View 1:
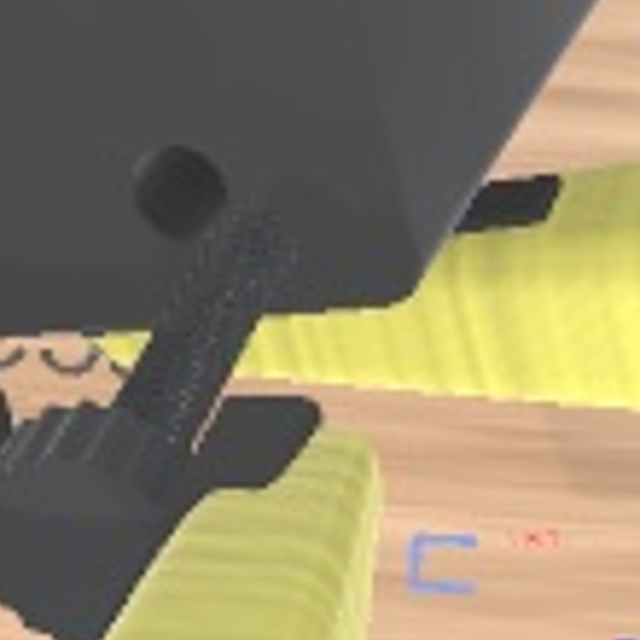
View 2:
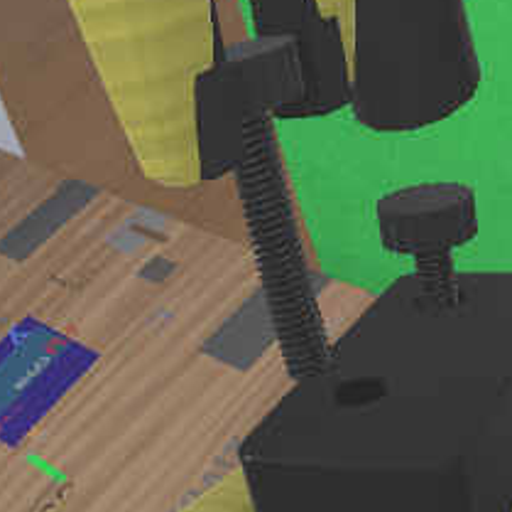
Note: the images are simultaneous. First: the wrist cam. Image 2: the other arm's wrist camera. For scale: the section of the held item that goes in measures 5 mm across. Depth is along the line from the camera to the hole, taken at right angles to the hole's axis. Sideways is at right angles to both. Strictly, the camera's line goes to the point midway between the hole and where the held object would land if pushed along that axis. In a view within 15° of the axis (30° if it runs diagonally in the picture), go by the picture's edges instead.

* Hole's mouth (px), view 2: (360, 391)
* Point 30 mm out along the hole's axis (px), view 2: (311, 108)
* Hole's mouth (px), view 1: (180, 194)
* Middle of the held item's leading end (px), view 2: (312, 370)
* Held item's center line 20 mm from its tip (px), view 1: (149, 429)
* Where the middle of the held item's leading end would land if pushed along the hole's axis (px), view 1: (287, 200)
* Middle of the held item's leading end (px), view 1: (255, 242)
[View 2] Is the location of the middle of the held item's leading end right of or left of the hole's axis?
Left
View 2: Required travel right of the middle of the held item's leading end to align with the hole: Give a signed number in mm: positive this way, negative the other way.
4
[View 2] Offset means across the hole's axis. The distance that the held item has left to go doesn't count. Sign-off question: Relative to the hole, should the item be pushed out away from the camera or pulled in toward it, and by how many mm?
Out away from the camera, 5 mm
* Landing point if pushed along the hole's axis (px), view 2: (324, 423)
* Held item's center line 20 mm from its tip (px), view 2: (259, 175)
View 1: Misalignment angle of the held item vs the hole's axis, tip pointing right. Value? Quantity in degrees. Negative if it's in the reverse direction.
-4
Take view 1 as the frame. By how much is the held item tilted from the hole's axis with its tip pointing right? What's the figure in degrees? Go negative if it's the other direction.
-4
